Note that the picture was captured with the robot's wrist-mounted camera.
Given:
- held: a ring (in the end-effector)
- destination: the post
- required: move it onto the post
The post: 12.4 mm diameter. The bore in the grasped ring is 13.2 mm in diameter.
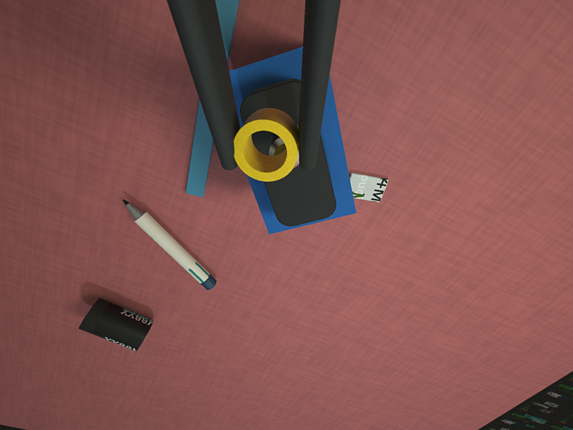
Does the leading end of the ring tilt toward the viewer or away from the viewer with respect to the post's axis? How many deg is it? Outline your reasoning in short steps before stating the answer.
Leading end at [270, 137]
10 mm back along its center line: [266, 148]
If it were straight, that would be at [269, 145]
The difference has a component of 3.0 px away from the viewer
At about 3.21 px/mm, that's 3.0 / 3.21 = 0.9 mm
Its tail end leans asin(0.9 / 10) = 5° that way, so its leading end points toward the viewer
=> toward, 5°

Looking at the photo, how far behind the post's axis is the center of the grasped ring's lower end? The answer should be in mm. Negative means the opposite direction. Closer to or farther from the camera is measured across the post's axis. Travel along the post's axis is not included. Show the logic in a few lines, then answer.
Leading end at [270, 137], post at [286, 155]
Gap along the axis ≈ 3.0 mm
Pushed straight on, it lands at [271, 135]
Its miss has a component of 18.6 px toward the viewer
Scale that way ≈ 2.81 px/mm
Offset = 18.6 / 2.81 = 6.6 mm
=> -6.6

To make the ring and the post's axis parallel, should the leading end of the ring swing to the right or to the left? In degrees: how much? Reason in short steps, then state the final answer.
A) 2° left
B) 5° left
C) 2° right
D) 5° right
Leading end at [270, 137]
10 mm back along its center line: [266, 148]
If it were straight, that would be at [269, 145]
The difference has a component of 2.6 px to the left
At about 3.27 px/mm, that's 2.6 / 3.27 = 0.8 mm
Its tail end leans asin(0.8 / 10) = 5° that way, so its leading end points to the right
=> B
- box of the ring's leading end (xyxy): [242, 108, 299, 164]
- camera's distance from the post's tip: 10.4 cm
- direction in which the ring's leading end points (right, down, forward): [0.09, -0.56, 0.83]
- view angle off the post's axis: 18°
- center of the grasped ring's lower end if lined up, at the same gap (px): [286, 158]
